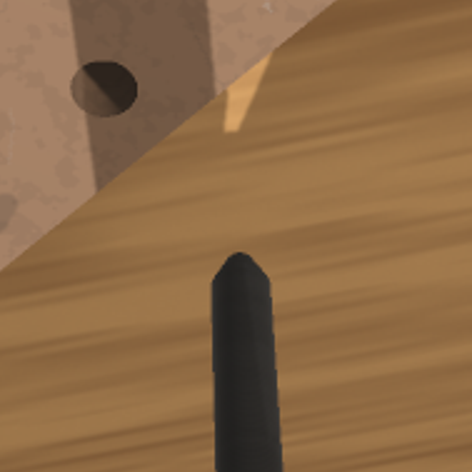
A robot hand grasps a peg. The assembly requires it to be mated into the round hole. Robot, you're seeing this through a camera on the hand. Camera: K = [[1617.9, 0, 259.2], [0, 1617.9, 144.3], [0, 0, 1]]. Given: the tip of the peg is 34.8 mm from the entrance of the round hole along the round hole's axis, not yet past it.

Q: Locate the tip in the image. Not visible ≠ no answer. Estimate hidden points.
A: (239, 262)

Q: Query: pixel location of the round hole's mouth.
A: (104, 89)

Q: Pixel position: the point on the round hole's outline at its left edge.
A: (70, 88)

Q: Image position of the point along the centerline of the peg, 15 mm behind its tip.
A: (244, 371)

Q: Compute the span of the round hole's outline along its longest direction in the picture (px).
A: 67 px

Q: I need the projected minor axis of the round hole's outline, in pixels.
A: 56 px

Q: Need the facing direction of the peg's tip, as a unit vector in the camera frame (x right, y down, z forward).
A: [-0.04, -0.62, 0.79]

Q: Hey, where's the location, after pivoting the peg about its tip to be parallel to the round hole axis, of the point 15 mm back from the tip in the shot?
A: (244, 363)

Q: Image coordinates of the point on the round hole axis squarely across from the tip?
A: (90, 275)

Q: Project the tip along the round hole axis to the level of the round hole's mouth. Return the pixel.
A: (230, 78)

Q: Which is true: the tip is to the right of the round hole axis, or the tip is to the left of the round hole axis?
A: Right

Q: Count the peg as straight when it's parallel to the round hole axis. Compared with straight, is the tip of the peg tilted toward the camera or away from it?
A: The tip is tilted 4° toward the camera.

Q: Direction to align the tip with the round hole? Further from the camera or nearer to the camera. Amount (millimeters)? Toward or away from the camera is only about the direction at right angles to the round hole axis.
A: Further, 1.8 mm

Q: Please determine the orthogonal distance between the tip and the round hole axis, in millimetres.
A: 15.1 mm
